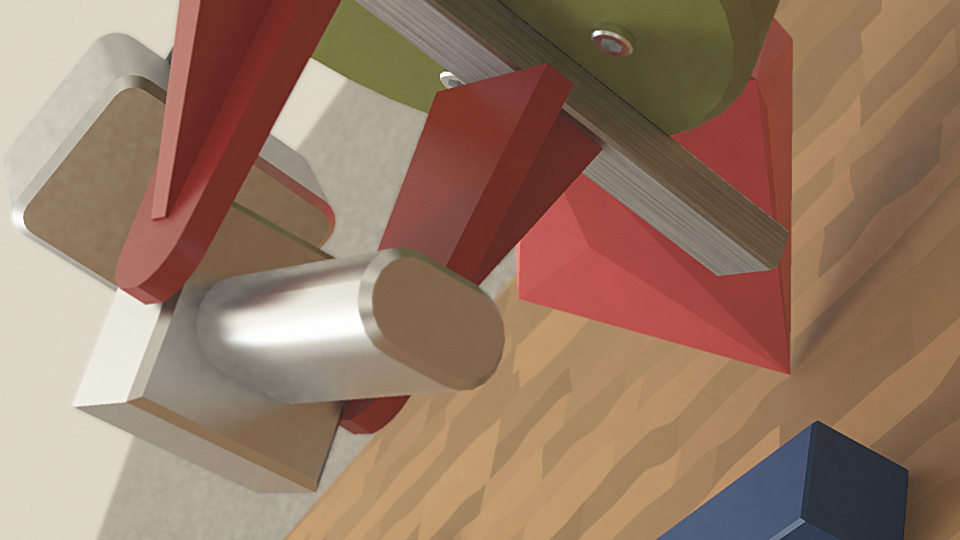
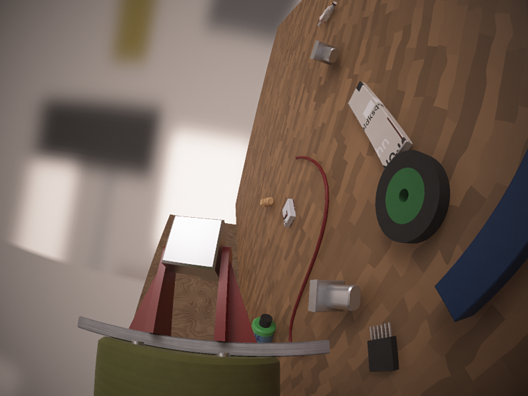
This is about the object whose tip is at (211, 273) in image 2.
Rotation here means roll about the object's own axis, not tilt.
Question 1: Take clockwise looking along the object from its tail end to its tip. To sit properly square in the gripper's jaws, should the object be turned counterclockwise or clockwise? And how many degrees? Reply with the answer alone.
Counterclockwise, 5°

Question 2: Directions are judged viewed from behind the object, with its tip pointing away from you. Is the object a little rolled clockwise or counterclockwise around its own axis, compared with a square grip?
Clockwise

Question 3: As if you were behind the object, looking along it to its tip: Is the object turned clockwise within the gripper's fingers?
Yes

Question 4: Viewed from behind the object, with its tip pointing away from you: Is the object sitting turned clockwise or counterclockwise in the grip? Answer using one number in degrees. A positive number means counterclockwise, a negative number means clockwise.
-5

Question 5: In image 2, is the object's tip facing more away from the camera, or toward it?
Away
